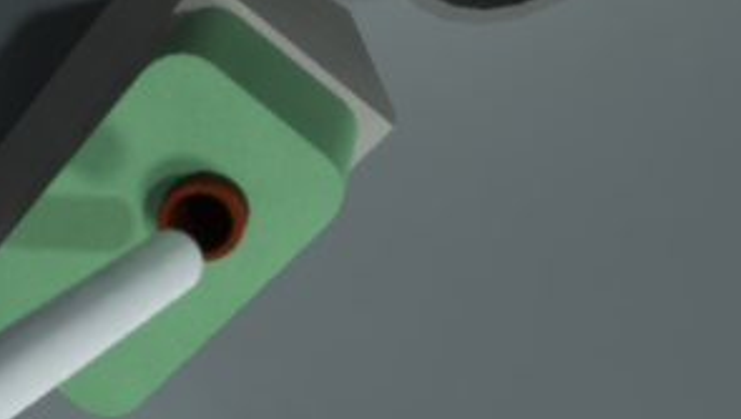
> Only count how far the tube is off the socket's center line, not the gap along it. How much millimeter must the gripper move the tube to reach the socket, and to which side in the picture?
1.6 mm to the right

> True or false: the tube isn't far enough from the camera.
False

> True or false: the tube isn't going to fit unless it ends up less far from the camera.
True

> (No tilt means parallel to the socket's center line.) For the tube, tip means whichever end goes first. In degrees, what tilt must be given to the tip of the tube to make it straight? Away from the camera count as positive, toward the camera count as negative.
-2°

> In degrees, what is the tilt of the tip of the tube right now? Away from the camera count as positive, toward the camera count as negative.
+2°

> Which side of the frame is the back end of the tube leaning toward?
Left

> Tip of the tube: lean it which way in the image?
Left

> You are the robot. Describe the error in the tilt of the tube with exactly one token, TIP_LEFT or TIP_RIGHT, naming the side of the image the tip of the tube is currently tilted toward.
TIP_RIGHT
